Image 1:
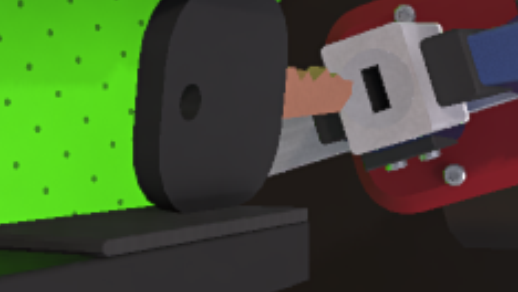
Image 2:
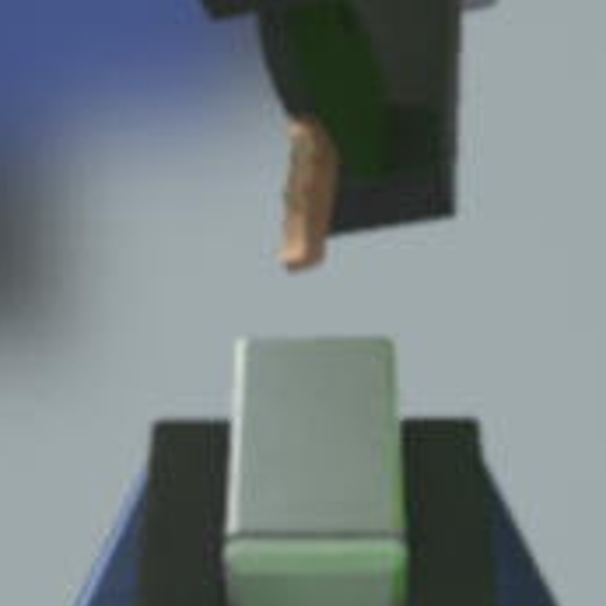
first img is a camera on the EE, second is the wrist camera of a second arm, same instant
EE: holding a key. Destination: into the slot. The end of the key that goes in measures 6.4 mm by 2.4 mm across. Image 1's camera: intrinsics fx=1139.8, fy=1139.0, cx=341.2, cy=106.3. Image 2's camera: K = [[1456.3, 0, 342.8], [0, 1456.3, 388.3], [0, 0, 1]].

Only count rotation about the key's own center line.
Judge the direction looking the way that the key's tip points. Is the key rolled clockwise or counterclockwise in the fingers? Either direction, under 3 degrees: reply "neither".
clockwise

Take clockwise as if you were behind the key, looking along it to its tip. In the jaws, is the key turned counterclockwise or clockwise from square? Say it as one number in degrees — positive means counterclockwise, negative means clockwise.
-8

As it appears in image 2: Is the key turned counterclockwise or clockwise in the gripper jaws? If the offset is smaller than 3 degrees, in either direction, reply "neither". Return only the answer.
counterclockwise
